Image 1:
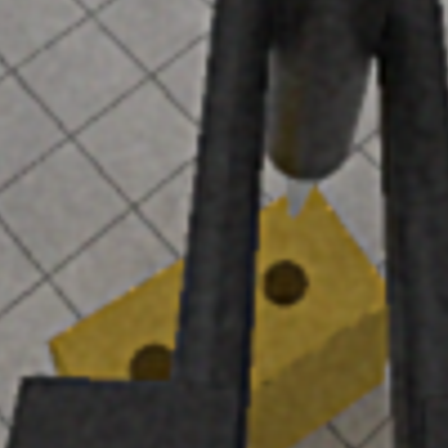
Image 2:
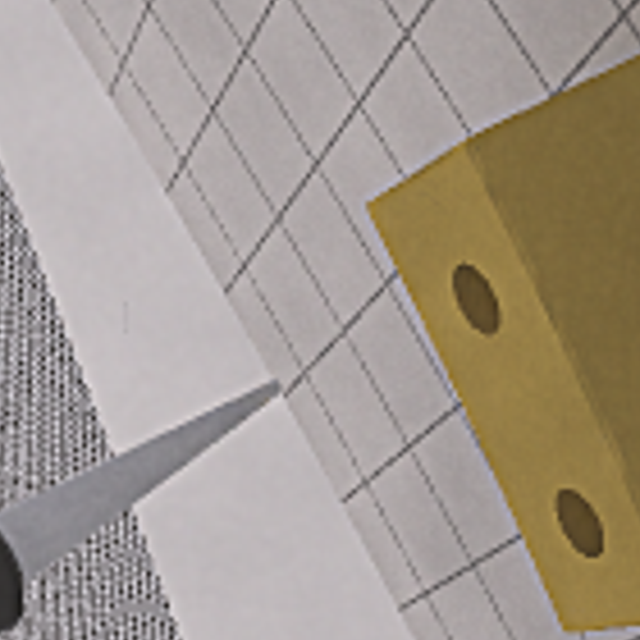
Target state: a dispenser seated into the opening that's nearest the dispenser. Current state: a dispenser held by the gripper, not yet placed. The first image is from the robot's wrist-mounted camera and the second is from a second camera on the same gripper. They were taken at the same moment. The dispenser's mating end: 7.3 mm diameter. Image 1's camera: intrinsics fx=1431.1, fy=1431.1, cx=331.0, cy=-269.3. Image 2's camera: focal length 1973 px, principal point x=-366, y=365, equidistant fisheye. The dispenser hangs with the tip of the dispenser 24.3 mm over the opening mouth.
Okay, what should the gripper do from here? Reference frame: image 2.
Tilt the dispenser's back end 4 degrees toward the top of the picture and 10 degrees away from the viewer, pivoting on its tip. Shift the dispenser 1.3 mm toward the bottom of the picture. Then slide it straight in.
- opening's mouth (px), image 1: x=284, y=283
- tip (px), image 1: x=294, y=211
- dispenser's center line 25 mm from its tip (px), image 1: x=302, y=161
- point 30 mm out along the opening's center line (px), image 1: x=286, y=196
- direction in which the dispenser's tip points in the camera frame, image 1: [-0.07, 0.56, 0.83]
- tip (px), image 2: x=276, y=386
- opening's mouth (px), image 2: x=476, y=299
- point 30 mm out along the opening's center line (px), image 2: x=231, y=424
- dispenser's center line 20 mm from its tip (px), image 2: x=119, y=482
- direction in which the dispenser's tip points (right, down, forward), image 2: [0.85, -0.43, 0.30]
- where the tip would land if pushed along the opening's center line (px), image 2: x=472, y=287
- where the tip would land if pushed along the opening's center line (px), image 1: x=292, y=280
